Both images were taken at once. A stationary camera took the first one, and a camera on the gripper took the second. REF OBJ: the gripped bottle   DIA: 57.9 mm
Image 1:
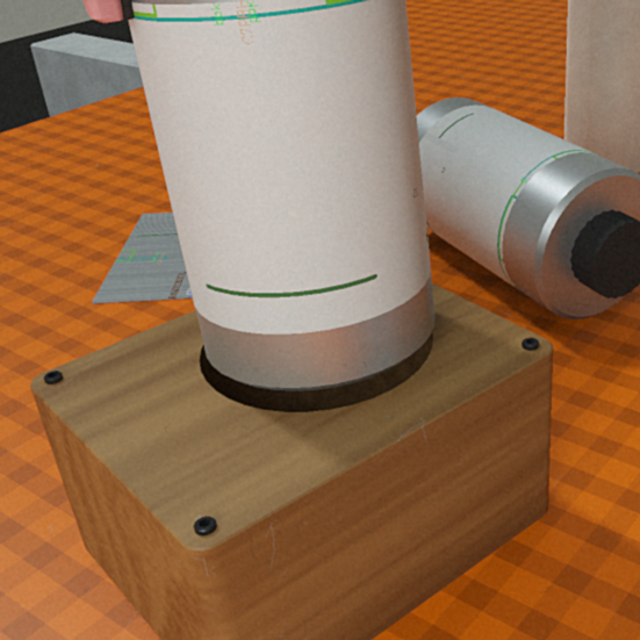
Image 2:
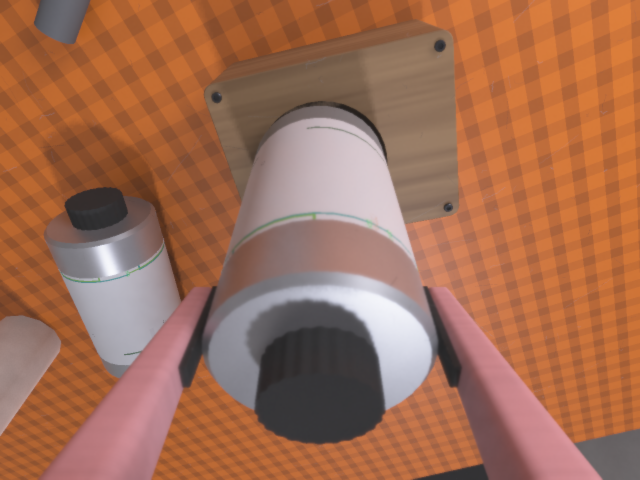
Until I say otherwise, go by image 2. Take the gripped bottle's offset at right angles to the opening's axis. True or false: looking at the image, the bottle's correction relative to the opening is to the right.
True

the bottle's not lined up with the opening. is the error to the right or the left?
to the left

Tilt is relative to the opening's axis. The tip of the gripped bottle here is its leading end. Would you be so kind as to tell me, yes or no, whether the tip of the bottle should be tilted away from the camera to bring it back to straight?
Yes

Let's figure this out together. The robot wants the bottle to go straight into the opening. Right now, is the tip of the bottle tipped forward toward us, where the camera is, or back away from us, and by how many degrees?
Forward toward us, 4.4 degrees.

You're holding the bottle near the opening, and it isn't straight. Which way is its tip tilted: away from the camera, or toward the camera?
toward
